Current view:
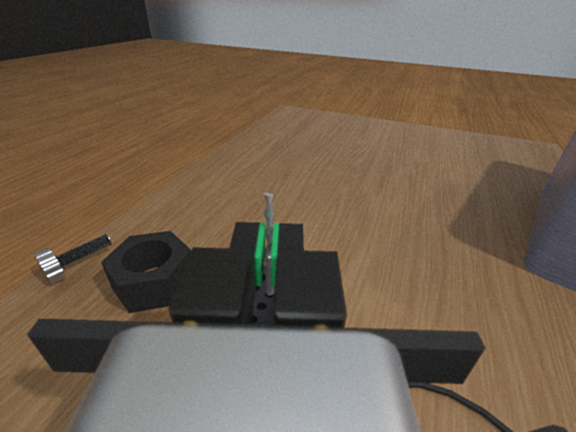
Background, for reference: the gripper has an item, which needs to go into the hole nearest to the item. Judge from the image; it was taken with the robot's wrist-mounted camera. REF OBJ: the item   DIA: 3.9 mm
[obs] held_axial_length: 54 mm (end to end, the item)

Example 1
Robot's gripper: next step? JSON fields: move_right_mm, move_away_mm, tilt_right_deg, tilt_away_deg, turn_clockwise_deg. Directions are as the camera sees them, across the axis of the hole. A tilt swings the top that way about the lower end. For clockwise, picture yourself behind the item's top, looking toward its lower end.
{"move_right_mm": -0.1, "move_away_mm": 0.2, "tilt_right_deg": 0, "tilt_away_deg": 0, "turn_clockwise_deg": 0}
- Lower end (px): (270, 292)
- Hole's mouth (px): (269, 293)
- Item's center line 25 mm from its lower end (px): (269, 252)
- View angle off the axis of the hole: 41°
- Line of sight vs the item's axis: 42°
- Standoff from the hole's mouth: 1.2 mm
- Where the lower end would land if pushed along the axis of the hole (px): (270, 294)
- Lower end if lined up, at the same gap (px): (269, 292)
